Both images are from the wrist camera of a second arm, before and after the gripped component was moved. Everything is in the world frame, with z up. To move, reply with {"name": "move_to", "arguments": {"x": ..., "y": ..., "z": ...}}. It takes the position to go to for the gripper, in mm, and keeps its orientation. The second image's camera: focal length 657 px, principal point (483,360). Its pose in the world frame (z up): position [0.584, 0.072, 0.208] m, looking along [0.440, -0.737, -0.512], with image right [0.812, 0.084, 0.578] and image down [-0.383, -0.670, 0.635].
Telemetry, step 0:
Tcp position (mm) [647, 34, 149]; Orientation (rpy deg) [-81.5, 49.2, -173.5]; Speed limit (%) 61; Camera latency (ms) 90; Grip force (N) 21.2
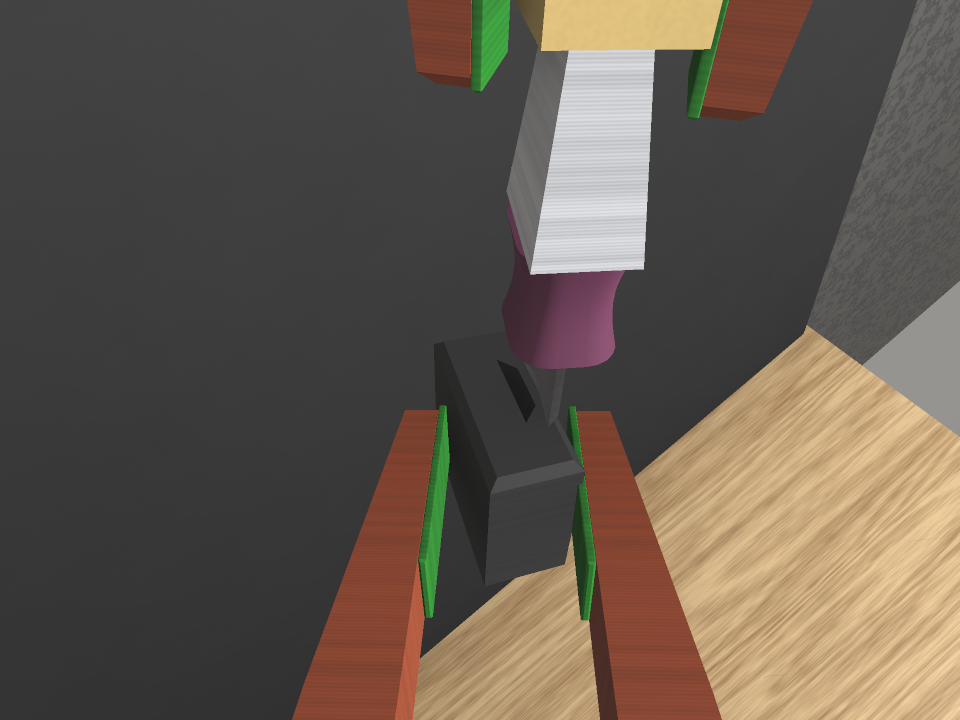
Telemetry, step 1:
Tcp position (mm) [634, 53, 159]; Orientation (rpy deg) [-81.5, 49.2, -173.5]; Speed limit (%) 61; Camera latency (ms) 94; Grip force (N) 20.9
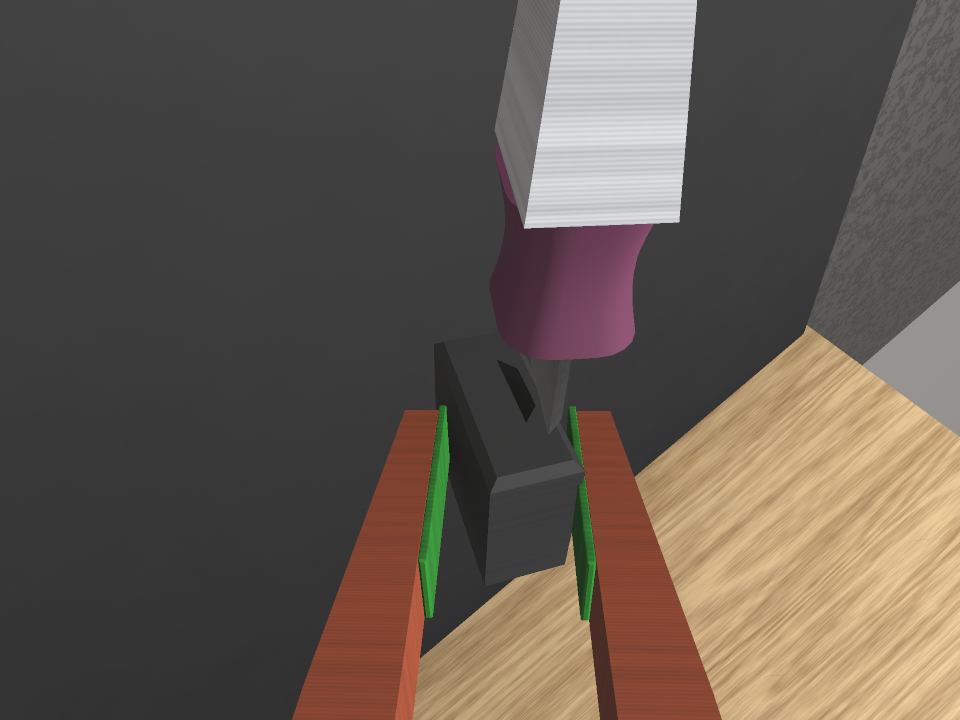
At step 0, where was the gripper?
[647, 34, 149]
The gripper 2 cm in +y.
{"name": "move_to", "arguments": {"x": 634, "y": 73, "z": 159}}
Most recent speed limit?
61%
